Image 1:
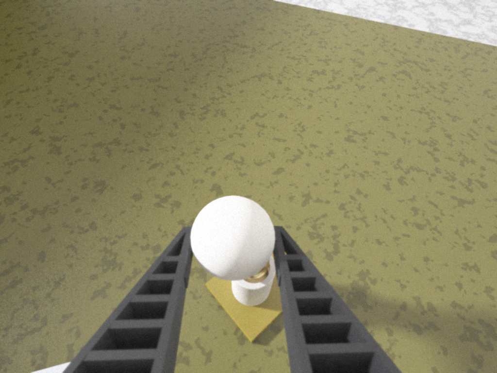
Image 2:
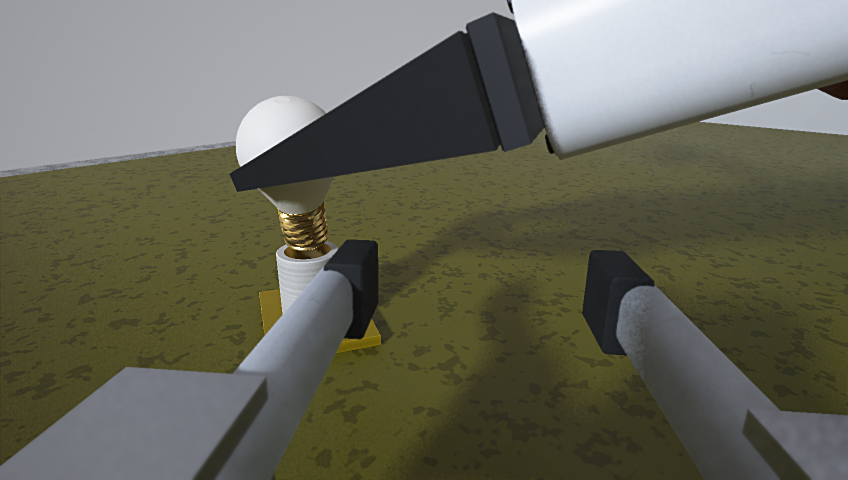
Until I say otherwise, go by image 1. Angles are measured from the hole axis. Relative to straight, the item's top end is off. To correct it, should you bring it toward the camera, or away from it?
away
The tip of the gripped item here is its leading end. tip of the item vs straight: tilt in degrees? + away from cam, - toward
+8°
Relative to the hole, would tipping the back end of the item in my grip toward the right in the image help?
Yes
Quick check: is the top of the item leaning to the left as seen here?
Yes.
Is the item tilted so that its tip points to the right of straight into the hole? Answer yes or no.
yes
